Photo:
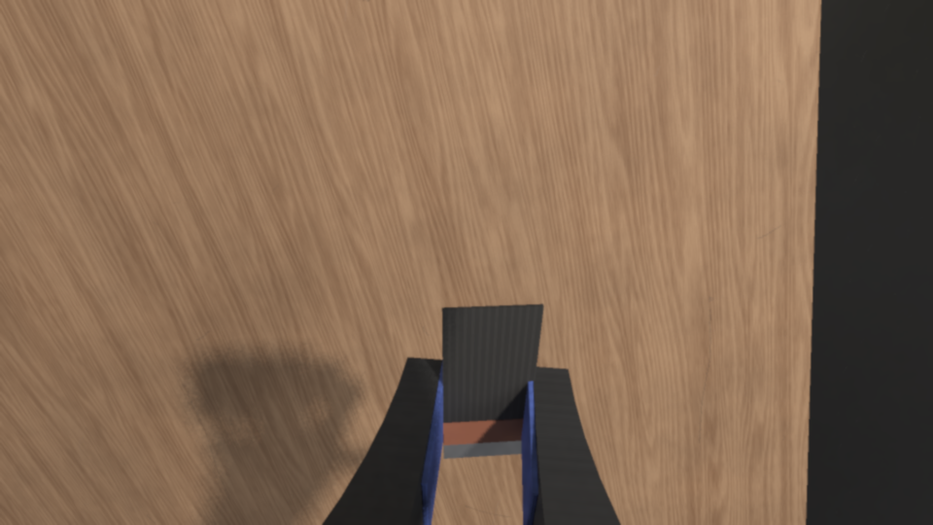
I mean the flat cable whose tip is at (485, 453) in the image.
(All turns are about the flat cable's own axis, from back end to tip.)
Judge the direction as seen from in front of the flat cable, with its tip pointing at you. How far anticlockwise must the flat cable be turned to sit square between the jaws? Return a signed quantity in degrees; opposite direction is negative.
9.5
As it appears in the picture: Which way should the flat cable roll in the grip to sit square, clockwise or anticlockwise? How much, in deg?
Clockwise, 9.5°
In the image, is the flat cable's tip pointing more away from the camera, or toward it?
Away
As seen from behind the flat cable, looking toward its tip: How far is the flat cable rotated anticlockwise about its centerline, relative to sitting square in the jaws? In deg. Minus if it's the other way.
9.5
